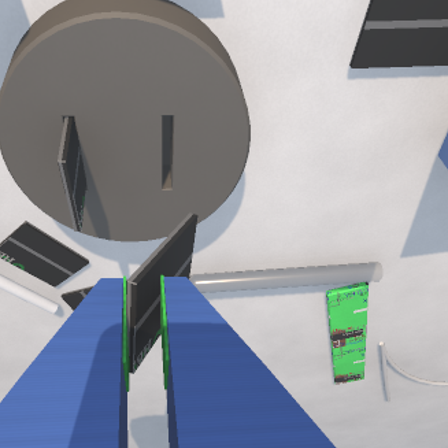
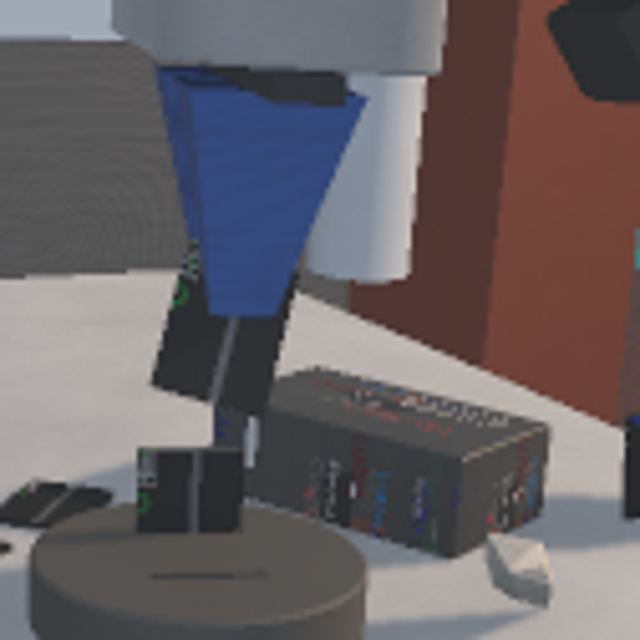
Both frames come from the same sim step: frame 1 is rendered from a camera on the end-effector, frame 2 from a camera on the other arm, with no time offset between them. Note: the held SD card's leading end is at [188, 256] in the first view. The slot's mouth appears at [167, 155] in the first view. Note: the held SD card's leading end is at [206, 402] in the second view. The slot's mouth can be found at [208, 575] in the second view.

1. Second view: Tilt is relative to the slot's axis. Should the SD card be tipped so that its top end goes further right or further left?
left
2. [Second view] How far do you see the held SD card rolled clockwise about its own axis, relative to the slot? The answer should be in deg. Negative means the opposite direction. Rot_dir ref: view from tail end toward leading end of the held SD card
1
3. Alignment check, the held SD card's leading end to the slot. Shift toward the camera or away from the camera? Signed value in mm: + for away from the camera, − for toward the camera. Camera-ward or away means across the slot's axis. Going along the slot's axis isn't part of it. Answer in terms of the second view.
4.0
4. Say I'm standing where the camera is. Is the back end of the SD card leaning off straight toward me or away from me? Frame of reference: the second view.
Away
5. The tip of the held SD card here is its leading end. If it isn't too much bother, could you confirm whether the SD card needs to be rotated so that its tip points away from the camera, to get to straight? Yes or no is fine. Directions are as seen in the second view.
Yes
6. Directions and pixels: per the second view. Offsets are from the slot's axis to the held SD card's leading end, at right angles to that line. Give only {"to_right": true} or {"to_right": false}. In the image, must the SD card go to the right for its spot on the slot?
{"to_right": true}
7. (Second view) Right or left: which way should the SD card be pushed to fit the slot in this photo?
It should be pushed to the right.
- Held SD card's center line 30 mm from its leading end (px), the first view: [134, 326]
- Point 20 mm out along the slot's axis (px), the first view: [171, 199]
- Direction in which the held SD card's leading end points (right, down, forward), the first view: [0.38, -0.56, 0.74]
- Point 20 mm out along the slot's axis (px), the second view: [213, 484]
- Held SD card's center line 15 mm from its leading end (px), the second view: [224, 332]
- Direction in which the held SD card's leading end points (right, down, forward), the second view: [-0.20, 0.96, -0.20]
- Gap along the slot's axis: 38.6 mm
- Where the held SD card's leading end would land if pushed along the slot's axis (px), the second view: [198, 581]
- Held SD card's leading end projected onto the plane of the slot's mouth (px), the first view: [178, 163]
